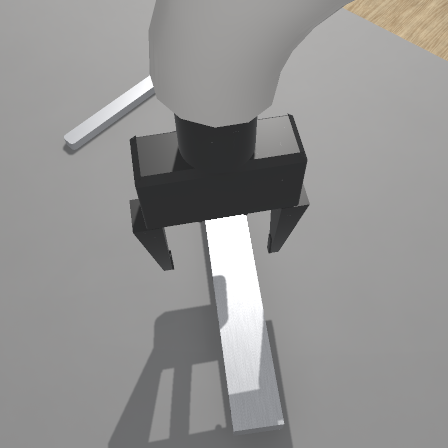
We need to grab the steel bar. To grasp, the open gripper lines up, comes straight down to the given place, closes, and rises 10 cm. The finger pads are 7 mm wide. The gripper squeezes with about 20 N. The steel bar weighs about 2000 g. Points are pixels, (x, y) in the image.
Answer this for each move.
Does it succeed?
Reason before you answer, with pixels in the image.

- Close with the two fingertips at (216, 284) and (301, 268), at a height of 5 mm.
Way in: a finger hits the steel bar at (214, 274).
Answer: No.
